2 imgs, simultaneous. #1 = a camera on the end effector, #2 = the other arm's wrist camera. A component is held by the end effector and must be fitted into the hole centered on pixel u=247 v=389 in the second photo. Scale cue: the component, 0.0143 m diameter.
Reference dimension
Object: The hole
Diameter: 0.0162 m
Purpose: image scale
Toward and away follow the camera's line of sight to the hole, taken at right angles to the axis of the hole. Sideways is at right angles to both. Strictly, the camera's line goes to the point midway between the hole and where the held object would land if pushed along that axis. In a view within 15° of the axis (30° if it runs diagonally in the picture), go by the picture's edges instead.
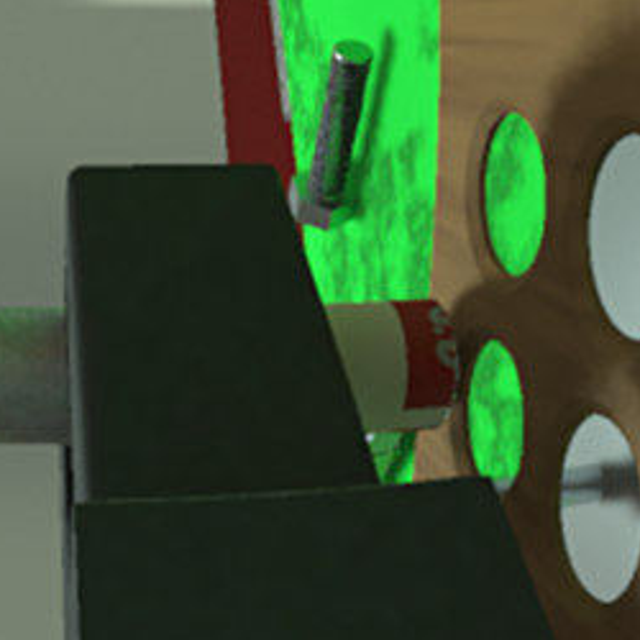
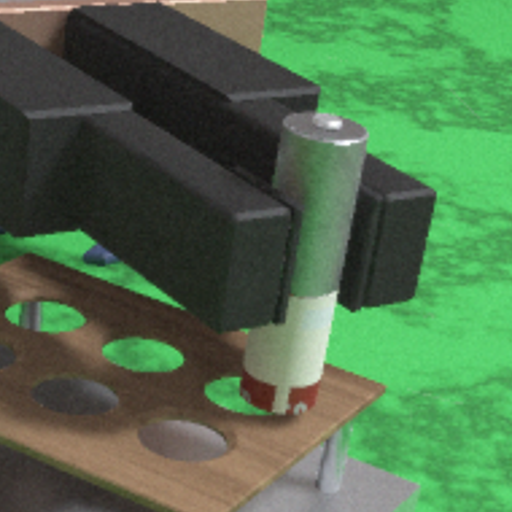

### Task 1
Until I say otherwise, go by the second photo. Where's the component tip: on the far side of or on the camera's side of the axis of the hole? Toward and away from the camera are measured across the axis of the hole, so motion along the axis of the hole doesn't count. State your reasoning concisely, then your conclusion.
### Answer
The second photo: tip at (277, 396), hole at (247, 389)
The first photo: tip at (434, 363), hole at (482, 418)
Let g be the gap along the axis, d the offset away from the second photo's camera, and s the offset to the right in the second photo
s ≈ 5.6 mm
In the second photo it looks -0.5 mm out along the axis: 0.89 g + 0.45 d = -0.5
In the first photo it looks -6.5 mm across the axis (down is positive): 1.0 d + 0.04 s = -6.5
Solving: g = 2.8 mm, d = -6.7 mm
Answer: Camera's side
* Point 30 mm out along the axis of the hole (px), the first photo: (194, 436)
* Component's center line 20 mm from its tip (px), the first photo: (254, 373)
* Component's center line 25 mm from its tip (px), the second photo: (300, 268)
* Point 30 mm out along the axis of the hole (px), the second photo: (273, 237)
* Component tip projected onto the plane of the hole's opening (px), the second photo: (274, 410)
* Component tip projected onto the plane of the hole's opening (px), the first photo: (458, 361)
